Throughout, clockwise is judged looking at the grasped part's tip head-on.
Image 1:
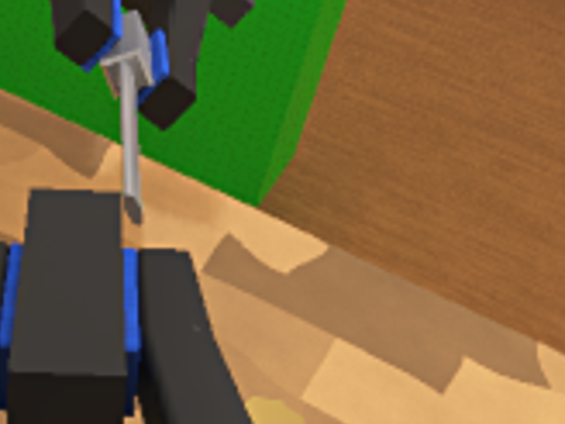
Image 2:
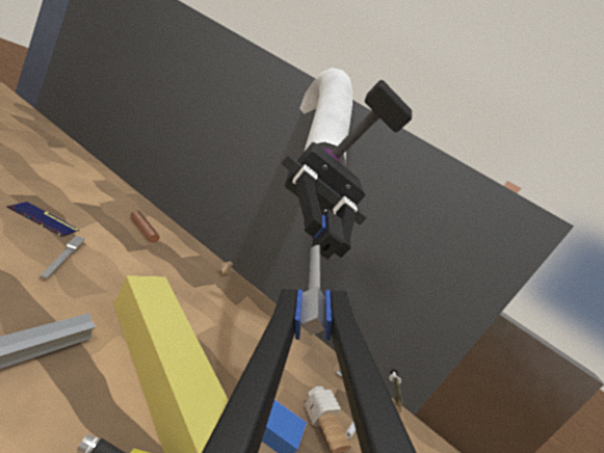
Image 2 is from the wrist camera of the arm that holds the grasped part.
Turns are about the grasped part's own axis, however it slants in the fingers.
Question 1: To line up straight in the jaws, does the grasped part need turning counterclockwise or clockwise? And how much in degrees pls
28.8 deg counterclockwise

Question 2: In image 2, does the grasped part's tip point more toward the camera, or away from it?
Away
